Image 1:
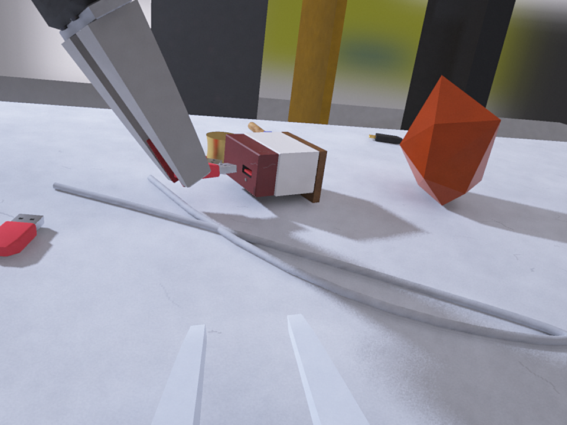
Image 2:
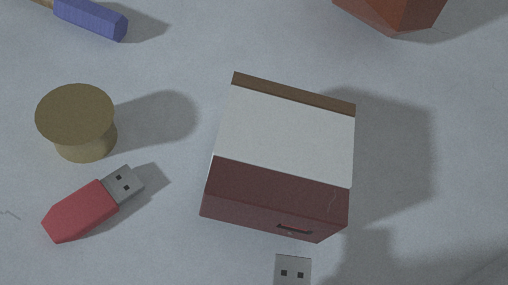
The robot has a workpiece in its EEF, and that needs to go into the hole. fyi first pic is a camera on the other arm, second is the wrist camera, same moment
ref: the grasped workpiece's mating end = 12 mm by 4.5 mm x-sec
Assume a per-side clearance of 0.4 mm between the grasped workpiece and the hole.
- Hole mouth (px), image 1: [246, 171]
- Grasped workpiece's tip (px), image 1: [232, 167]
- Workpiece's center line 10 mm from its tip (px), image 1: [217, 169]
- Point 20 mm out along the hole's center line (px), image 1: [217, 173]
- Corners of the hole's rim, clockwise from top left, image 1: [242, 164], [252, 170], [251, 178], [241, 171]
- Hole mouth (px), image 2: [294, 229]
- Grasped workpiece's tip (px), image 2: [293, 257]
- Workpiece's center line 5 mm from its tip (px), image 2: [291, 272]
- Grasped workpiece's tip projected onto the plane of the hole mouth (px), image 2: [296, 227]
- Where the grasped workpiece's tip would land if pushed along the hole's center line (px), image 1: [247, 166]
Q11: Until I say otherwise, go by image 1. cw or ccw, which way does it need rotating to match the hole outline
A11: cw
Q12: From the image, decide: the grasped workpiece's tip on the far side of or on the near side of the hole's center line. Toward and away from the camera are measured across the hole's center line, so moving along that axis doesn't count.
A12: Near side
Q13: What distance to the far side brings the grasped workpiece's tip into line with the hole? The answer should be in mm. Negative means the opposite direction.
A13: +0.8
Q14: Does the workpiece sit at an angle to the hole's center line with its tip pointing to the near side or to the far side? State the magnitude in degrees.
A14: Far side, 2°
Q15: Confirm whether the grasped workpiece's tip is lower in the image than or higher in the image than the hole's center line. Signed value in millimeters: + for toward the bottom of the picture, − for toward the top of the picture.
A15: -2.8
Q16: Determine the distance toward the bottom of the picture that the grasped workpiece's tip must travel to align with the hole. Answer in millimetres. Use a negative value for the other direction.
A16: +2.8
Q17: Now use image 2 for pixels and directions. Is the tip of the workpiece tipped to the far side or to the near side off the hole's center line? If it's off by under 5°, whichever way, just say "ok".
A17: ok
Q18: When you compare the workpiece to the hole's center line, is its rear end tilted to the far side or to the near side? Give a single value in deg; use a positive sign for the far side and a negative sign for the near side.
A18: +2
